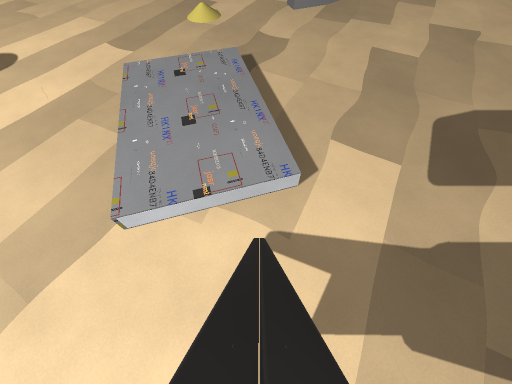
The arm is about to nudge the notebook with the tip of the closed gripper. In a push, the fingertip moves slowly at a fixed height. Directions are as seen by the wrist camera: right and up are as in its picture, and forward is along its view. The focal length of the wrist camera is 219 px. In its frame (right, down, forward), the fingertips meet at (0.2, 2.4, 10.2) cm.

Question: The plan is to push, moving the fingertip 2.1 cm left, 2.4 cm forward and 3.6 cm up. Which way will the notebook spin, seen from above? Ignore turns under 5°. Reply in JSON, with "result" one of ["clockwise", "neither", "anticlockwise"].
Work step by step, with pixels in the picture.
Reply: The push goes from (259, 242) to (222, 170).
In the picture, it goes mostly up.
The center of mass is at (195, 113).
The push's line passes through the center of mass.
Pushing up, through the center of mass, slides it with almost no turn.
Answer: {"result": "neither"}

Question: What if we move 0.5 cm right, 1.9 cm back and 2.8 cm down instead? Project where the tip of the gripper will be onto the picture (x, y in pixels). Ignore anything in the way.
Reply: (274, 327)
